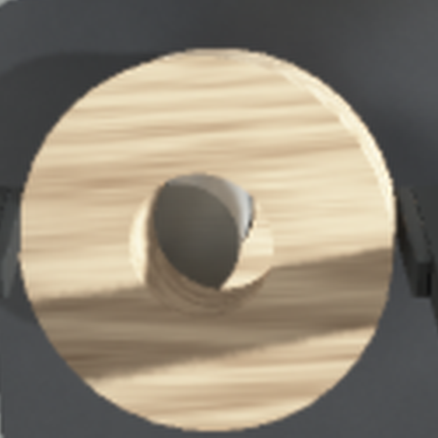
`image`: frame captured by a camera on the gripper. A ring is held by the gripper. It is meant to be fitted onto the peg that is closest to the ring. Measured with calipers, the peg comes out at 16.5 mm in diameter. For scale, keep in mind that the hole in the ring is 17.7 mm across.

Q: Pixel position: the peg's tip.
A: [179, 243]

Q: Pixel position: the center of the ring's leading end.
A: [219, 222]

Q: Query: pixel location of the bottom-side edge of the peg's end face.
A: [179, 303]

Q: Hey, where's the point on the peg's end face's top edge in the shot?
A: [179, 183]

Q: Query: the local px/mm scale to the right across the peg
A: 7.3

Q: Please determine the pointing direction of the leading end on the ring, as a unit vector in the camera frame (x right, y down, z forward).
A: [0.18, -0.09, 0.98]

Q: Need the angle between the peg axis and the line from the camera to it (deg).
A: 14

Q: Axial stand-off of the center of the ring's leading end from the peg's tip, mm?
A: Hard to tell from nearly end-on: about 0 to 10 mm. A side view would help.

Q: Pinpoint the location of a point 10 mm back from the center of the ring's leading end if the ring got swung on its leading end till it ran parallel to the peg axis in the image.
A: [213, 239]

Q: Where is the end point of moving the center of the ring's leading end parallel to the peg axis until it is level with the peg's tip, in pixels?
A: [222, 215]

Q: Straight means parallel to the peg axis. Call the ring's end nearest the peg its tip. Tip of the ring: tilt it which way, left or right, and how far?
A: 5° to the left

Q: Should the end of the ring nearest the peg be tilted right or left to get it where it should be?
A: left

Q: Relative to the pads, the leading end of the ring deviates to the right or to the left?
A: right

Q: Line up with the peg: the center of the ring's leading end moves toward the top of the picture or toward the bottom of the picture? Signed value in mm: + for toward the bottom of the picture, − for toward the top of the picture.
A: 4

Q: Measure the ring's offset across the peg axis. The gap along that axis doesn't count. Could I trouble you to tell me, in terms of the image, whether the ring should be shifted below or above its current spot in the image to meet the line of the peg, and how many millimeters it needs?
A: Below, 4 mm
